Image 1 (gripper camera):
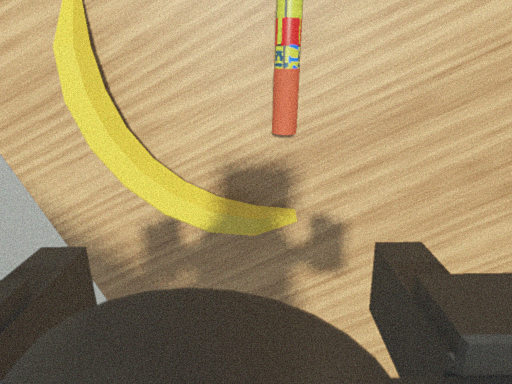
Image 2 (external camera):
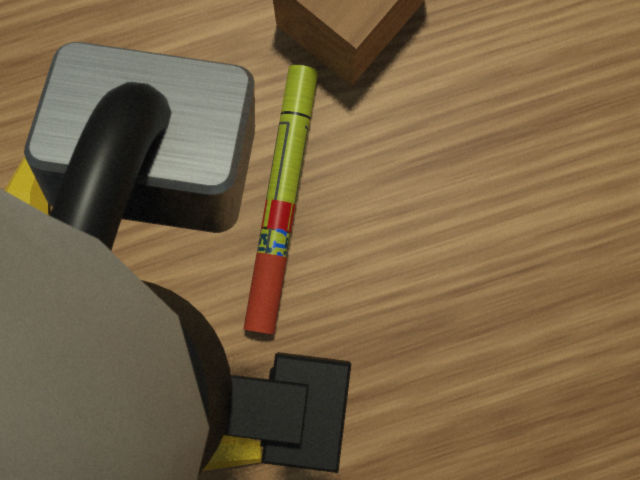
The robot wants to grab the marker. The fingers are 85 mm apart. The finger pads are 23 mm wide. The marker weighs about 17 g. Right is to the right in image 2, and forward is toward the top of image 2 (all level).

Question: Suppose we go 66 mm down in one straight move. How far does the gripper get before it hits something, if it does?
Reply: All the way
